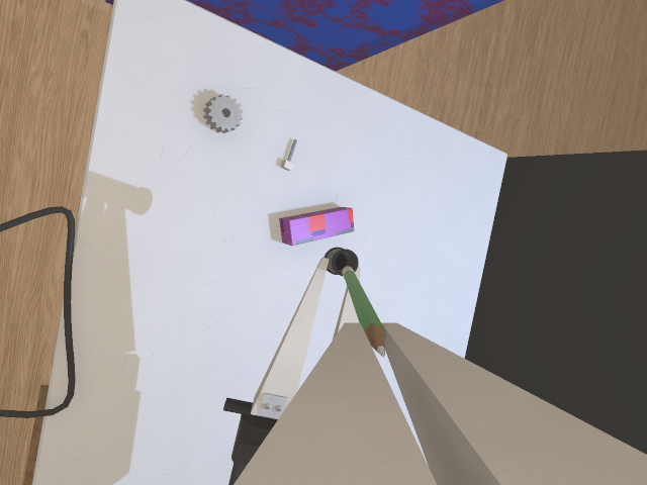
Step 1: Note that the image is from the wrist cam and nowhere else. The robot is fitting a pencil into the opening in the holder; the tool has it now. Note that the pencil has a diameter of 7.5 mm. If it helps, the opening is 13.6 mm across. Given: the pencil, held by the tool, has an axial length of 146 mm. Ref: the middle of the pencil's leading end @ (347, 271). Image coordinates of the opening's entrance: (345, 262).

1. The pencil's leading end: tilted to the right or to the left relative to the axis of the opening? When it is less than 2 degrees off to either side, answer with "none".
Right
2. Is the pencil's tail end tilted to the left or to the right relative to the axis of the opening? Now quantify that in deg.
Left, 6 degrees
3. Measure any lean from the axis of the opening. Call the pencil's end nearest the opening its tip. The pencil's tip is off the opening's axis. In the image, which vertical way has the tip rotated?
Up
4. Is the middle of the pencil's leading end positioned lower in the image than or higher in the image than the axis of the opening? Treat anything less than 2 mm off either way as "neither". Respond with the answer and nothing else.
Lower
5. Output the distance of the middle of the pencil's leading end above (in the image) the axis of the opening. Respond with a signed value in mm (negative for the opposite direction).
-5
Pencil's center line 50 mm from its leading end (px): (354, 286)
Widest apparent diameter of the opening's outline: 20 px
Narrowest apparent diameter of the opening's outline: 20 px
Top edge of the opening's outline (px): (345, 252)
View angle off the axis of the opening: 9 degrees
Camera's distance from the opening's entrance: 25.9 cm
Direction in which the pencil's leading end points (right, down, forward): [0.00, -0.08, 1.00]
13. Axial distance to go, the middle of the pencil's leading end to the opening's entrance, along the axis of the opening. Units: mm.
Can't tell exactly when looking along the axis: about 0 to 18 mm. A side view would help.
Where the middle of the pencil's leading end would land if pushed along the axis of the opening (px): (344, 270)
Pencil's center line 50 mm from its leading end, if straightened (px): (363, 277)
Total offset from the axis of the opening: 5 mm
